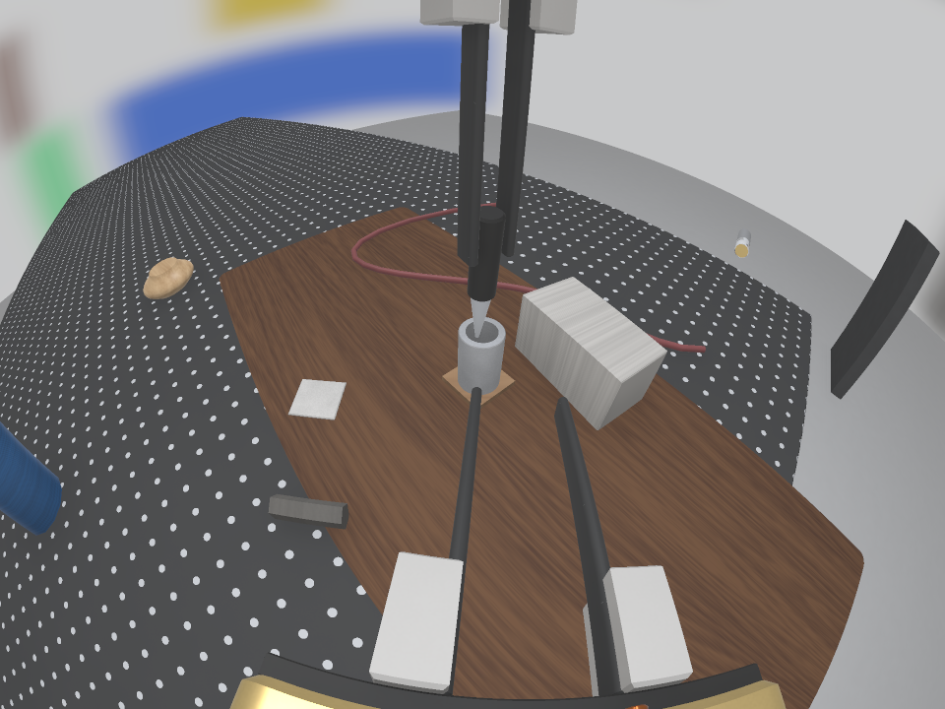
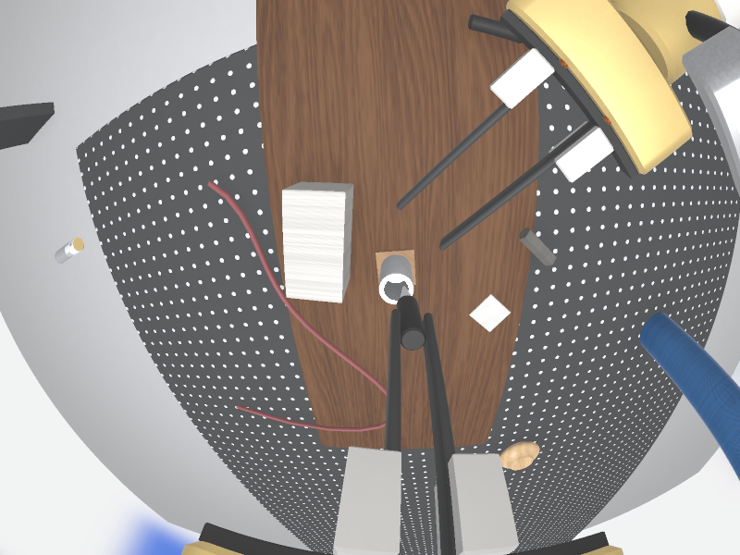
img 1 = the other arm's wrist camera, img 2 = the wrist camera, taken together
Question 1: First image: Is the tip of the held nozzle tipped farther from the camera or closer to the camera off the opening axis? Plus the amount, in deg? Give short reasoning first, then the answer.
If it were straight, the held nozzle would be seen about 47° from end-on
It's seen about 42° from end-on
Its tail end leans 47 - 42 = 5° closer to the camera, so its tip points farther from the camera
=> 5° farther

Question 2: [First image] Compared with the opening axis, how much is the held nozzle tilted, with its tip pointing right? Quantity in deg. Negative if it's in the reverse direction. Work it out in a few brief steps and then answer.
Tip at [477, 336]
50 mm back along its center line: [485, 251]
If it were straight, that would be at [482, 245]
The difference has a component of 3.4 px right
At about 2.5 px/mm, that's 3.4 / 2.5 = 1.4 mm
Its tail end leans asin(1.4 / 50) = 2° that way, so its tip points left
=> -2

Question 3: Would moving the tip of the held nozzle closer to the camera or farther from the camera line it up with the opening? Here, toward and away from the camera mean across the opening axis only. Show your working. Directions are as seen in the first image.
The first image: tip at [477, 336], opening at [482, 331]
The second image: tip at [404, 287], opening at [396, 289]
Let g be the gap along the axis, d the offset away from the first image's camera, and s the offset to the right in the first image
s ≈ -2.3 mm
In the first image it looks -2.5 mm out along the axis: 0.74 g + 0.67 d + 0.01 s = -2.5
In the second image it looks 5.1 mm across the axis (right is positive): -0.67 d - 0.75 s = 5.1
Solving: g = 1.2 mm, d = -5.0 mm
=> Farther
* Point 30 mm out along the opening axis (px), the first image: [485, 281]
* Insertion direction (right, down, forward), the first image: [-0.03, 0.71, 0.71]
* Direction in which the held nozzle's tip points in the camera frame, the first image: [-0.05, 0.64, 0.77]
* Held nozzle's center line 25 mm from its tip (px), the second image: [406, 302]
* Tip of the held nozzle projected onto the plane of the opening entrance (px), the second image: [404, 286]
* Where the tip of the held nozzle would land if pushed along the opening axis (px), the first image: [476, 338]

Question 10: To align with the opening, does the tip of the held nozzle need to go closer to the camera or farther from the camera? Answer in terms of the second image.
Farther

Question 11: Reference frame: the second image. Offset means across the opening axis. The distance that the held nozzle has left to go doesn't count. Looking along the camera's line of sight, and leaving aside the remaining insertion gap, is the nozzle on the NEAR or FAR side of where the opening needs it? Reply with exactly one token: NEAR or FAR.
NEAR
